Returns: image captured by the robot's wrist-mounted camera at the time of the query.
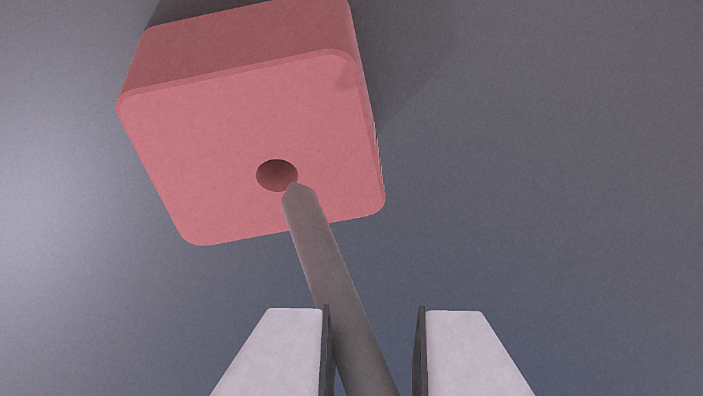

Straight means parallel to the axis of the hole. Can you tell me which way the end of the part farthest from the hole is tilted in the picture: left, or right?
Right

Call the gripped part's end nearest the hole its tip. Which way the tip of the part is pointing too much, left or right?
It points too much to the left.

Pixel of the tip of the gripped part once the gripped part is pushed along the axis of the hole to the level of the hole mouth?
[294, 143]

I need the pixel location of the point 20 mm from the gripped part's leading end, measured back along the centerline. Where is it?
[328, 278]

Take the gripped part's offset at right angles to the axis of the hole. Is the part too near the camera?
Yes

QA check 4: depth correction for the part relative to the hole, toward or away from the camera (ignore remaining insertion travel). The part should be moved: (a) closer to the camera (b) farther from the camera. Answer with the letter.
b

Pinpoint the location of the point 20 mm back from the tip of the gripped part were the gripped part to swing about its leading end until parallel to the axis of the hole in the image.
[292, 283]

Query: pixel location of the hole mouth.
[277, 175]

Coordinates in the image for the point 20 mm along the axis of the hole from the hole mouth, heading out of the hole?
[273, 258]

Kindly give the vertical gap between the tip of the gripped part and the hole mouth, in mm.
11.6

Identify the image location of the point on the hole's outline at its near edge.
[277, 159]

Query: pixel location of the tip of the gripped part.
[293, 187]

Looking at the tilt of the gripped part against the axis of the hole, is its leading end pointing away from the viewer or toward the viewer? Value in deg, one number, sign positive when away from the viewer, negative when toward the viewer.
1.4

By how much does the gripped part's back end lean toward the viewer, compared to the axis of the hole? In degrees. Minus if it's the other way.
1.4

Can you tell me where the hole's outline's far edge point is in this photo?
[276, 191]
